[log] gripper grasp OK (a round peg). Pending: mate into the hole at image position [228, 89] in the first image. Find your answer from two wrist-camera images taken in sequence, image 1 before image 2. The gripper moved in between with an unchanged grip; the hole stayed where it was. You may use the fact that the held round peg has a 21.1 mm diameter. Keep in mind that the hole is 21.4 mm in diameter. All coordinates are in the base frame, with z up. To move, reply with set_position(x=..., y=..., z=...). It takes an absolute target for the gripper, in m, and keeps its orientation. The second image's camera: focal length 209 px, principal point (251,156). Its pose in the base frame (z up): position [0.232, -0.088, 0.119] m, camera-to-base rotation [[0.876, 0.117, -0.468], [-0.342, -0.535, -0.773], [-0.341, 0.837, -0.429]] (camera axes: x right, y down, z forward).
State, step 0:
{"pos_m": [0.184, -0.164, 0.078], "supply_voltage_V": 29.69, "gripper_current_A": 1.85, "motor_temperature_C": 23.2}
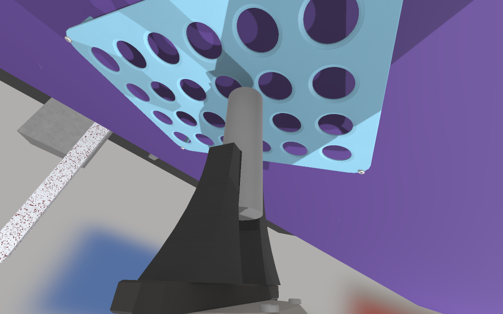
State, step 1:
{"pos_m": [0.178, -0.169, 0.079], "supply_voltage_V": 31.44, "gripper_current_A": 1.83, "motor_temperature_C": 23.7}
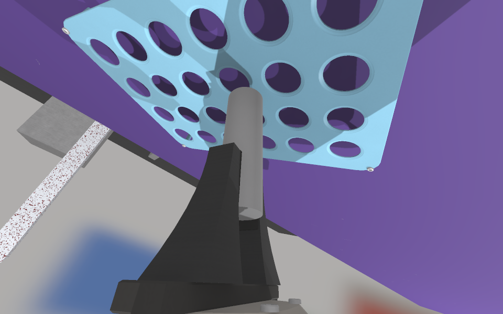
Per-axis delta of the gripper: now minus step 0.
[-0.006, -0.005, 0.001]
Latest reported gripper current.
1.83 A
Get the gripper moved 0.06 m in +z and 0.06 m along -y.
set_position(x=0.178, y=-0.229, z=0.139)
